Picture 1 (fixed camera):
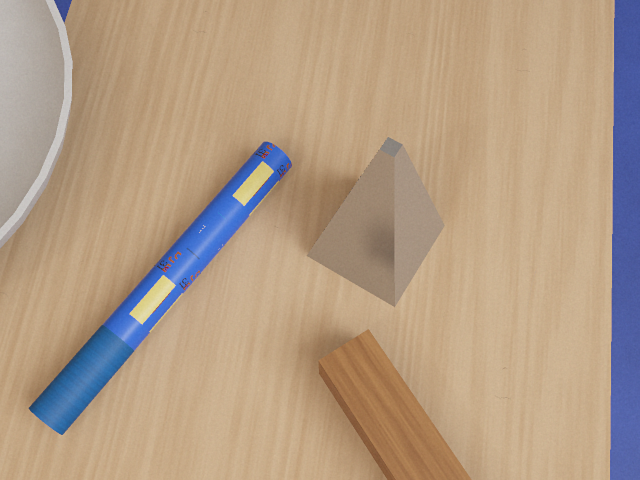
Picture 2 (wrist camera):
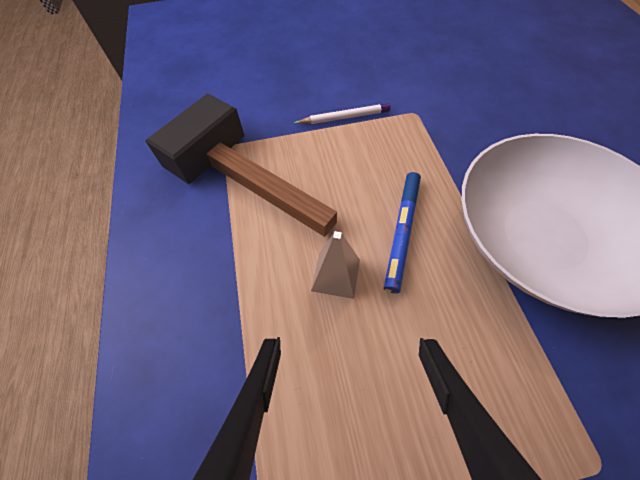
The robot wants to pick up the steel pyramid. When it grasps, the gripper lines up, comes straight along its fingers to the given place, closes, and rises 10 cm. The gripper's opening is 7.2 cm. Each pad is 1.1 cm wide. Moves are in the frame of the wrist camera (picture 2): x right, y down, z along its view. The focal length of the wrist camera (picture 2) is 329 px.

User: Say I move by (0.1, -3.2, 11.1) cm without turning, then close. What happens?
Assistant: It slips out as the fingers close.
